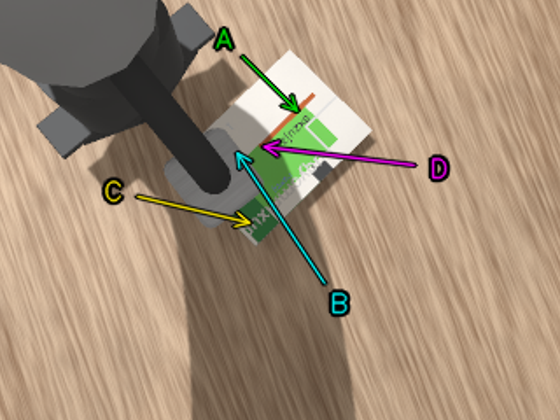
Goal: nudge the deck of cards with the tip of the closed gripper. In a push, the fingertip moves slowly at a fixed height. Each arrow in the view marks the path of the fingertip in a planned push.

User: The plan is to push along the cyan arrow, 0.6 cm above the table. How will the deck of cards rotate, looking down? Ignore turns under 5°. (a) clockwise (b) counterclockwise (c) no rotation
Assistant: a
